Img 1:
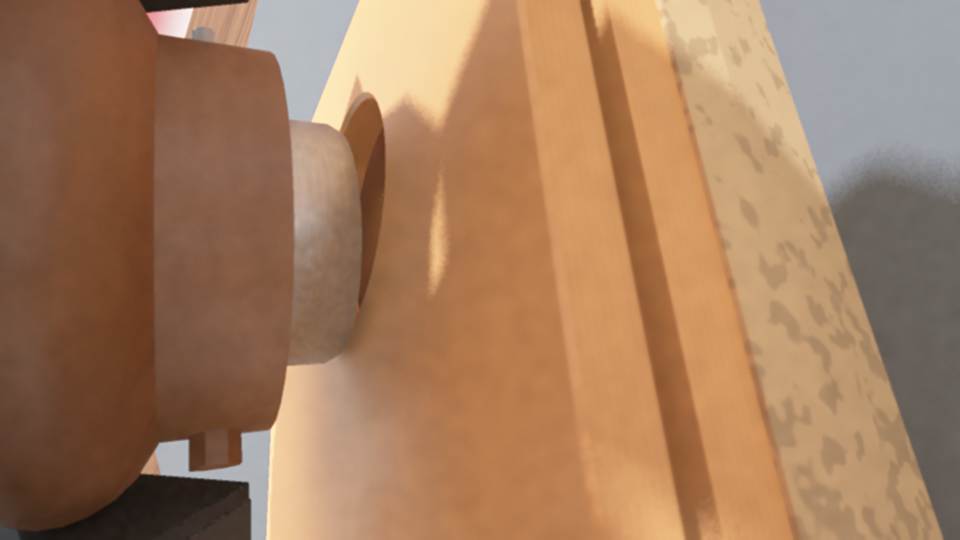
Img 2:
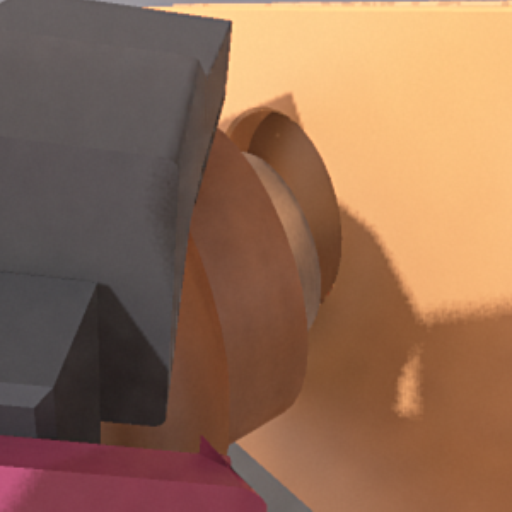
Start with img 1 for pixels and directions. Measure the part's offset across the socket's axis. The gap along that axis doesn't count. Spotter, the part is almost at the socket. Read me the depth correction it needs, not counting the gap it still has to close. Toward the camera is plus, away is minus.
-2.4 mm
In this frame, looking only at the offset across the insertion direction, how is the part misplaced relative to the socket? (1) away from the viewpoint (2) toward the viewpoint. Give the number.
2
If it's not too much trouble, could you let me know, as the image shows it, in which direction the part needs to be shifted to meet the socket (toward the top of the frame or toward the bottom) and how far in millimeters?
Toward the top of the frame, 4.1 mm
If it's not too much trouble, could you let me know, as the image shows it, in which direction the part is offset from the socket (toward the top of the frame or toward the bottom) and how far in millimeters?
Toward the bottom of the frame, 4.1 mm
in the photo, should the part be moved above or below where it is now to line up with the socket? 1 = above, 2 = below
1
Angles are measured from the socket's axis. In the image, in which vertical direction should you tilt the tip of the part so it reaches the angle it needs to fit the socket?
Down
